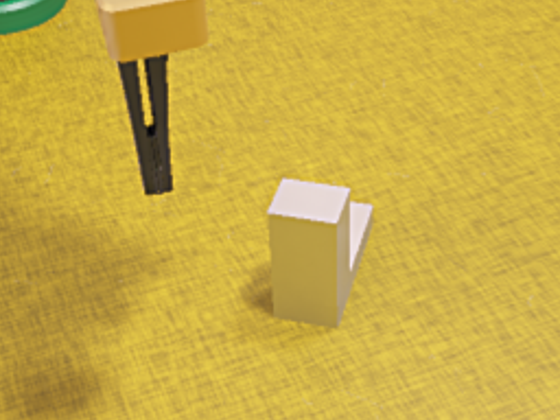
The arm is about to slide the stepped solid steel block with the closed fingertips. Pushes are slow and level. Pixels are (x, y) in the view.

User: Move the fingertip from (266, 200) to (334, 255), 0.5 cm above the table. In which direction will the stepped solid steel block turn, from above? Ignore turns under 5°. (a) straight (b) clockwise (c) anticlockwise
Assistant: b

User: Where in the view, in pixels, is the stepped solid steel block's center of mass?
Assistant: (317, 251)

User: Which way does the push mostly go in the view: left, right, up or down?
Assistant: right
